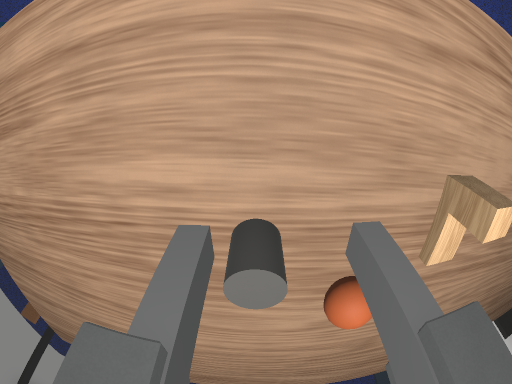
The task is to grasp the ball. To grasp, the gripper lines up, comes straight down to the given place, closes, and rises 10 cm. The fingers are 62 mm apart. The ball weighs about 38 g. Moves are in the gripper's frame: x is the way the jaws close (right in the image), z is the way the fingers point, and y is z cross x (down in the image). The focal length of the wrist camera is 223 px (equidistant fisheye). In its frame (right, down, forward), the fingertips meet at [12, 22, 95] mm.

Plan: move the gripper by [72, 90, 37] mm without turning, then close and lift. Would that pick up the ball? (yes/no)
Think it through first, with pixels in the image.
Open fingertips: [321, 295] and [384, 286]
Their height above the table: 23 mm
Way in: clear.
The fingers overlap it by 26 mm from their tips.
Width at the pads: 48 mm
Once gripped, the pads press on it about 10° from head-on.
Weight: about 38 g
Center of mass: [350, 302], 14 mm horizontally from the middle of where it's gripped
The pads can hold that.
Answer: yes
